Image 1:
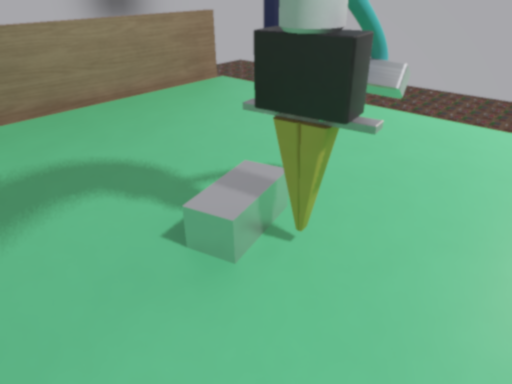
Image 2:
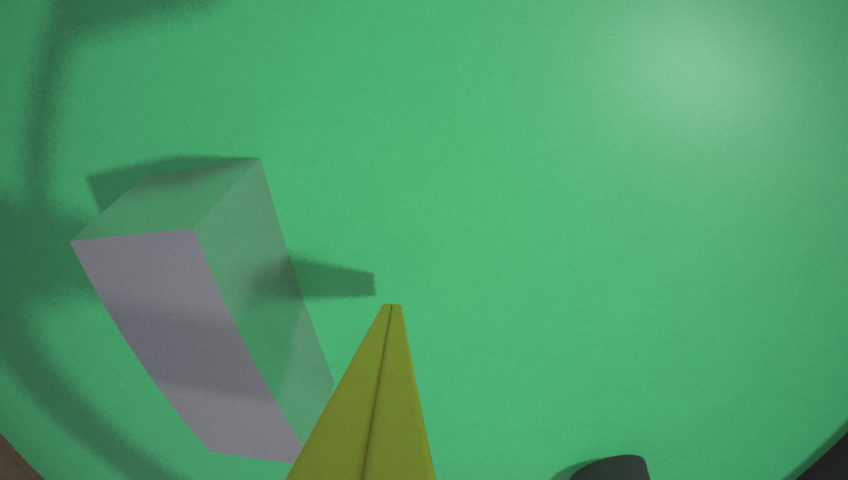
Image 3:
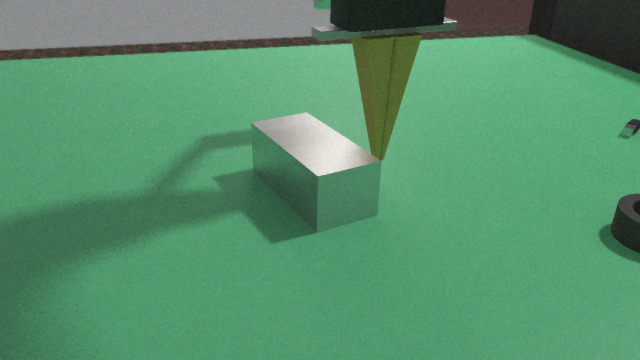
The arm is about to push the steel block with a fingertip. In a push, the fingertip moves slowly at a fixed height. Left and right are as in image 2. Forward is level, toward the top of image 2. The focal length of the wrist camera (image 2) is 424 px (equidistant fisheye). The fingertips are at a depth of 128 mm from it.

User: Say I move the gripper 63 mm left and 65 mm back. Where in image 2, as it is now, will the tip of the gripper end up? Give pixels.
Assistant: (258, 413)

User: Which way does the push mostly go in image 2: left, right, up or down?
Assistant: left

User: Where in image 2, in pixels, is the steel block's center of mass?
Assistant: (222, 330)

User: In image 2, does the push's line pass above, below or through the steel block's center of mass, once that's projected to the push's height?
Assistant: Below it

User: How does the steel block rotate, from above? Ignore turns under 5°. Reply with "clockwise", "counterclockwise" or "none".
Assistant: clockwise
